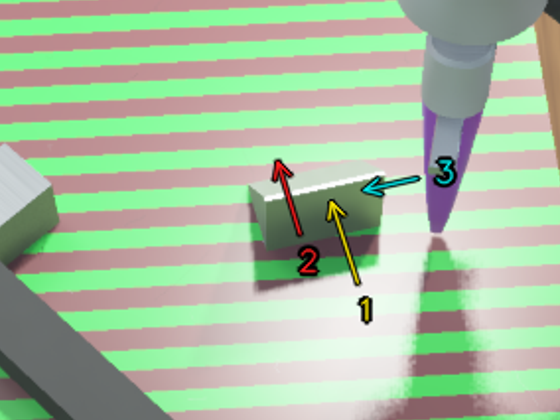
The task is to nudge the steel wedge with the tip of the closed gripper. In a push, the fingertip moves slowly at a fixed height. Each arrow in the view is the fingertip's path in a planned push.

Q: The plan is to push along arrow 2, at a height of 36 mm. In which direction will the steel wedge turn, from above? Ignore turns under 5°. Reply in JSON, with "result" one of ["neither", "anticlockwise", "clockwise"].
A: {"result": "clockwise"}
